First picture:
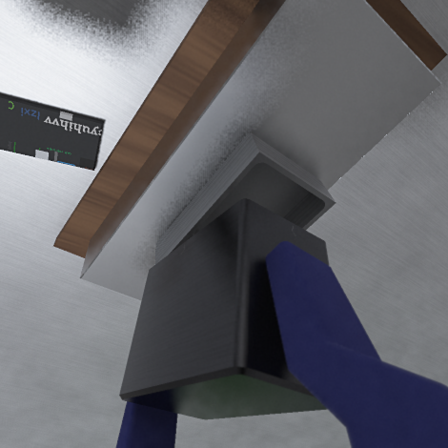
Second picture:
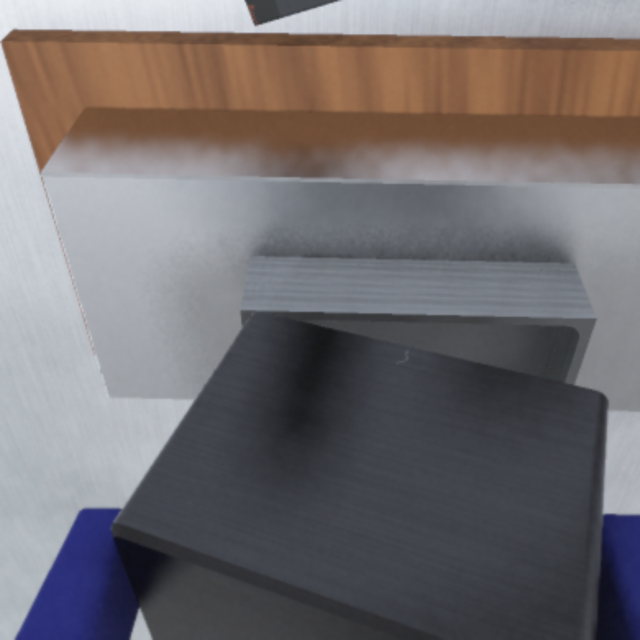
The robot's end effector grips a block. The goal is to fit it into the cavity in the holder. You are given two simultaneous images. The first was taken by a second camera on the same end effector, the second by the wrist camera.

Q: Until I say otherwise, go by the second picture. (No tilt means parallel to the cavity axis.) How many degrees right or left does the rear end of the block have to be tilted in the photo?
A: 18° right.
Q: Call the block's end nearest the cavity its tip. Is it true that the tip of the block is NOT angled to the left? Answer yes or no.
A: yes
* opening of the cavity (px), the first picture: (241, 237)
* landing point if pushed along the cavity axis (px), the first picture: (221, 230)
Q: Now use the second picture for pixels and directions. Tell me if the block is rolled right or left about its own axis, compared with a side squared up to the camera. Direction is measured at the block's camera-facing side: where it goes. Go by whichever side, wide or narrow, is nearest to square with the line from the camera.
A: left
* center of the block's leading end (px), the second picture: (412, 411)
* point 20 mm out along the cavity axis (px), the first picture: (253, 283)
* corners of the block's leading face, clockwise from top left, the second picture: (257, 311), (603, 391), (565, 509), (270, 425)
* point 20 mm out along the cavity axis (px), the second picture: (417, 485)
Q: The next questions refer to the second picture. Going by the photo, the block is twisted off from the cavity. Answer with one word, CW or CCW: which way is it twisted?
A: CCW
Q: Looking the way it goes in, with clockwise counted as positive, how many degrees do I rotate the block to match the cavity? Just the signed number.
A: +2
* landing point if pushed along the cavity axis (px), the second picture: (408, 353)
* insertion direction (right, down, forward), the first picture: [-0.09, -0.56, 0.82]
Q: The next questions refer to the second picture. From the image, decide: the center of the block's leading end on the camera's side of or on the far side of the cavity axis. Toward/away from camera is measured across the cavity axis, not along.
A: camera's side
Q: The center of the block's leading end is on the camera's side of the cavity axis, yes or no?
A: yes
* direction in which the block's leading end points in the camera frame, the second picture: [0.34, -0.57, 0.75]
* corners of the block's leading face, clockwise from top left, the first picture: (150, 268), (245, 197), (323, 240), (215, 295)
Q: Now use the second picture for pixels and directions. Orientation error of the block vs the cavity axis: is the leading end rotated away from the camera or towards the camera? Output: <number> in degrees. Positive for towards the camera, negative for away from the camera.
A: -3
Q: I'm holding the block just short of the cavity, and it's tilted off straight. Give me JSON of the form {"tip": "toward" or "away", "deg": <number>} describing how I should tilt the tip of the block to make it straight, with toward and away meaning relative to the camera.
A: {"tip": "toward", "deg": 3}
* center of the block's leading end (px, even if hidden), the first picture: (227, 256)
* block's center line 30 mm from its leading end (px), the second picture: (352, 593)
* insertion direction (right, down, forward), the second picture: [0.03, -0.62, 0.79]
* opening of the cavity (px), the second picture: (409, 384)
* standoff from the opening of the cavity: 12.2 mm
